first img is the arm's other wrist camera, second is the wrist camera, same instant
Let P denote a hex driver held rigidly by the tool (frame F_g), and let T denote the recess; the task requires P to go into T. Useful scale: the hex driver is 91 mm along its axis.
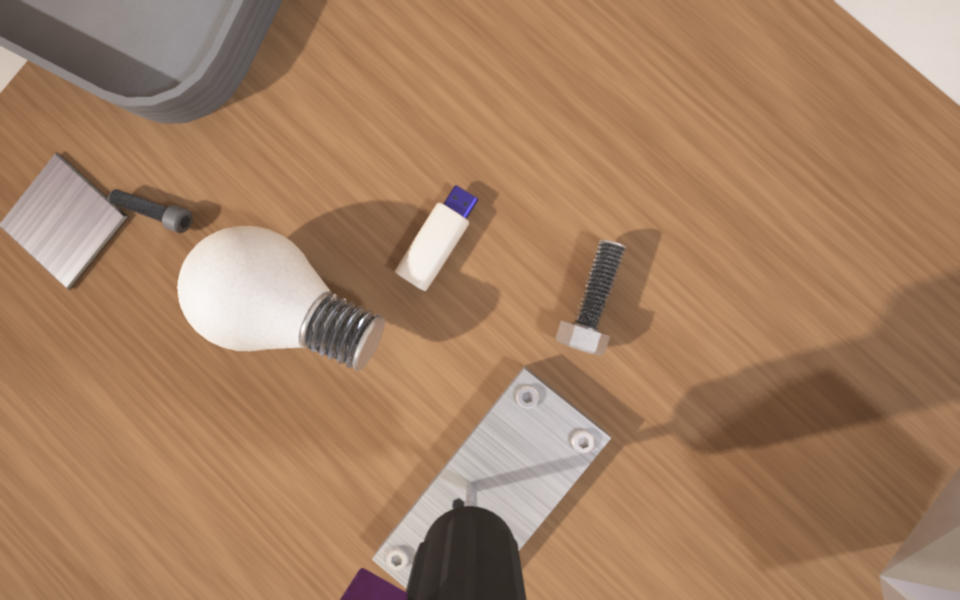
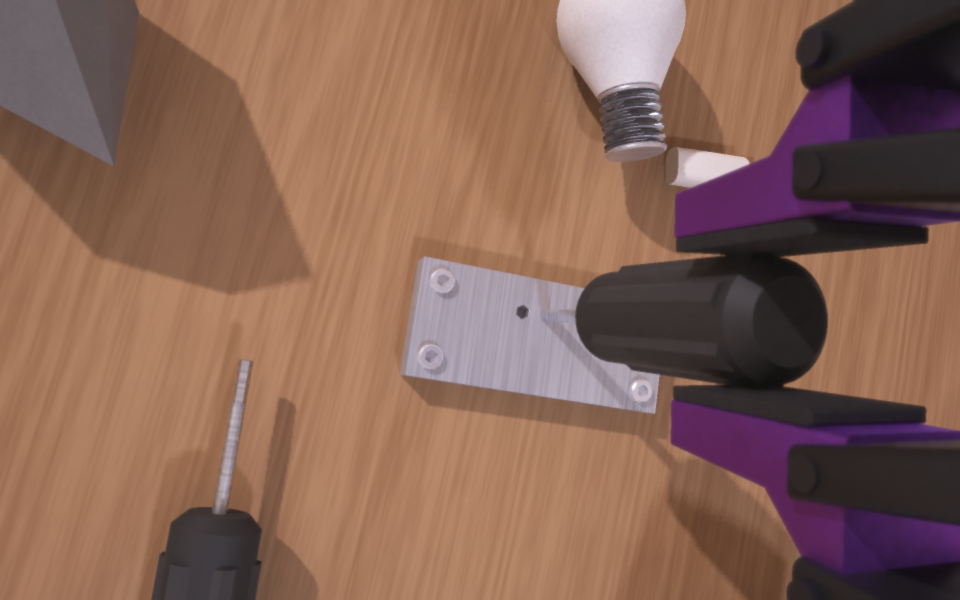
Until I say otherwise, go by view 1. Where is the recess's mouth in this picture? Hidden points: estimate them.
(458, 505)
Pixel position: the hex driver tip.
(471, 487)
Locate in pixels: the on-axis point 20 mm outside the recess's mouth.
(448, 536)
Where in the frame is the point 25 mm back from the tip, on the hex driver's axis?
(470, 526)
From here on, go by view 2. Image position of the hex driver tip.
(546, 315)
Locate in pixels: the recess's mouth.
(523, 312)
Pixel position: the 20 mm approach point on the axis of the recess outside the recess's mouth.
(551, 305)
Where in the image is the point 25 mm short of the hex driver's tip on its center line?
(589, 316)
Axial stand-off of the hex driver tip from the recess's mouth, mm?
0.3 mm
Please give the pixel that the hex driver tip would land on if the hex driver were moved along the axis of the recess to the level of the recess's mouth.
(545, 315)
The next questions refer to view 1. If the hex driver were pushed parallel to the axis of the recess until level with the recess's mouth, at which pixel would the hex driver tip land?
(472, 487)
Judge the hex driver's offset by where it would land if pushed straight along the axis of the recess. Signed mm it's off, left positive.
-2.2 mm
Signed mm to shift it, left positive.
2.2 mm
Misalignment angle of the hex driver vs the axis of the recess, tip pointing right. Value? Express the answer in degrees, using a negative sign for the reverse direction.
-5
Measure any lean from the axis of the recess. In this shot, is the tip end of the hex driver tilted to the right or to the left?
It's tilted to the left.
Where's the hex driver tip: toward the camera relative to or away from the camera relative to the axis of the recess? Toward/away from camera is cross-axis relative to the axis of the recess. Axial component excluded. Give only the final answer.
toward
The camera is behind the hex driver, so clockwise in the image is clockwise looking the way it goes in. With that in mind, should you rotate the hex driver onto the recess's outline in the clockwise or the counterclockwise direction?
Rotate it in the clockwise direction.
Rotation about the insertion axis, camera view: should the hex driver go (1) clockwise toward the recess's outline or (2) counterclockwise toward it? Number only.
1
